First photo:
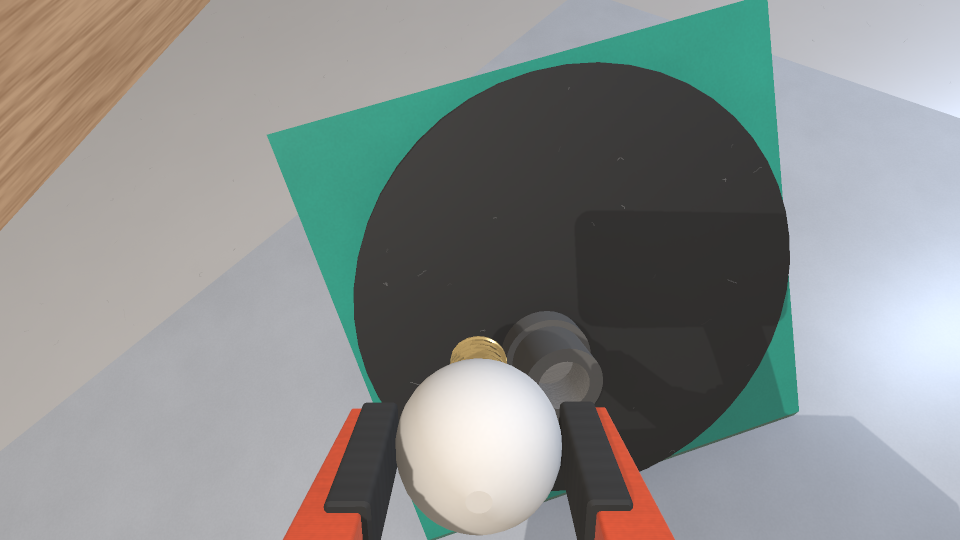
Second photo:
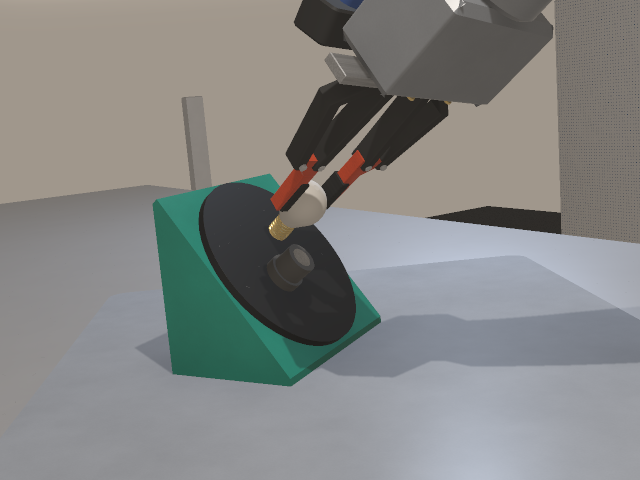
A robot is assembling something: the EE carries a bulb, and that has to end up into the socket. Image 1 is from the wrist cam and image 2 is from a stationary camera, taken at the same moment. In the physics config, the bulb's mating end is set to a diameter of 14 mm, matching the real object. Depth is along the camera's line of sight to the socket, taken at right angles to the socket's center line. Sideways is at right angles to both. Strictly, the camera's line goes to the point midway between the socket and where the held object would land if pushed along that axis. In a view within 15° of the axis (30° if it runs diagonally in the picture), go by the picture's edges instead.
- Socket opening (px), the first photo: [564, 385]
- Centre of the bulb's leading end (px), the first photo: [478, 360]
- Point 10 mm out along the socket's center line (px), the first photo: [576, 405]
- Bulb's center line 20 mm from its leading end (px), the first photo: [478, 406]
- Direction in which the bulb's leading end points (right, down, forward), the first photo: [-0.01, -0.29, 0.96]
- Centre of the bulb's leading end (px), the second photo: [277, 232]
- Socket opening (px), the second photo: [301, 257]
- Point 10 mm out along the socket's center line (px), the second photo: [311, 248]
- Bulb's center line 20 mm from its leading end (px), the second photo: [293, 213]
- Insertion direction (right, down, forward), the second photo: [-0.65, 0.59, 0.47]
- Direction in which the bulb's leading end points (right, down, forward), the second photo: [-0.56, 0.59, 0.58]
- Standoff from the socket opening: 8 mm
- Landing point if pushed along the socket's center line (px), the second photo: [269, 240]
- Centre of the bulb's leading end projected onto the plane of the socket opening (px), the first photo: [473, 345]

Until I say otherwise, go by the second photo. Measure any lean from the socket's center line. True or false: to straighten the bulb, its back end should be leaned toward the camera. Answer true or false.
false

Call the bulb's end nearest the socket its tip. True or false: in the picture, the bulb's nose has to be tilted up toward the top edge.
True

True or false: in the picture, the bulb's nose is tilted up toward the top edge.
False

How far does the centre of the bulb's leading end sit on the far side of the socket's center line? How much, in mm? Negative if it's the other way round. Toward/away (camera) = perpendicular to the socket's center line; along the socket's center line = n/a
-16

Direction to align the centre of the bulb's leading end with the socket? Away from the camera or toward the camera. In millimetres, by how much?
16 mm away
